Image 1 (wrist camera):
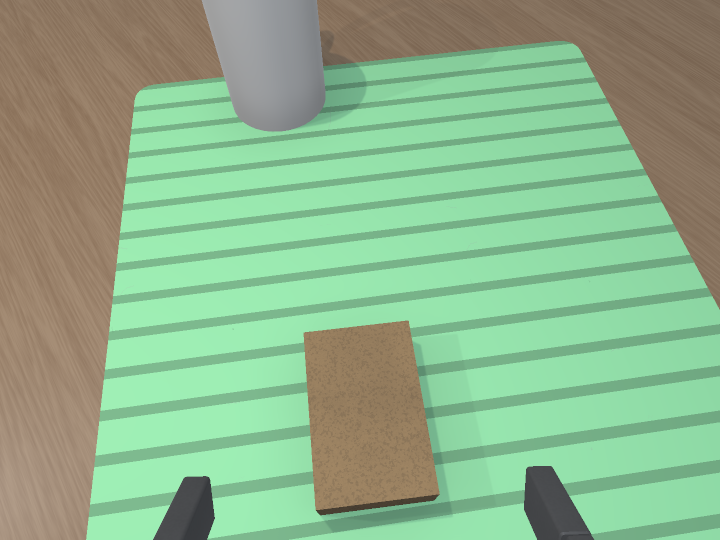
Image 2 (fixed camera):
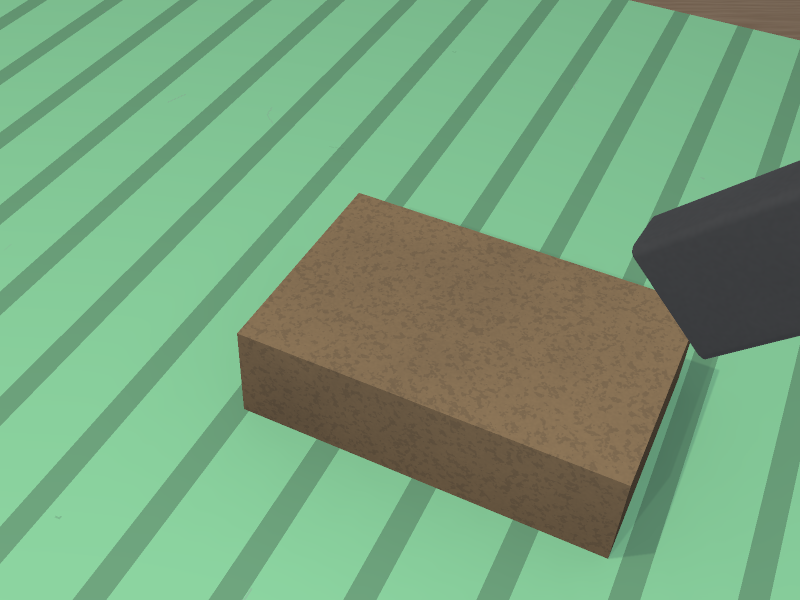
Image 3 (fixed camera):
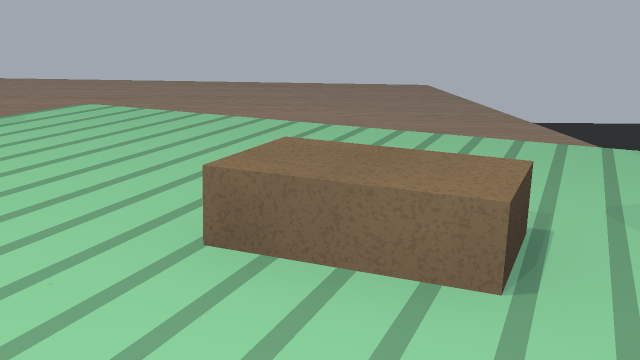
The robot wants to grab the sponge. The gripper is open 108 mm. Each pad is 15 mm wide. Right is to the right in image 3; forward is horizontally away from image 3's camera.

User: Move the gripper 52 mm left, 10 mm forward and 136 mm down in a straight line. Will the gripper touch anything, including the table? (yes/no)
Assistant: yes
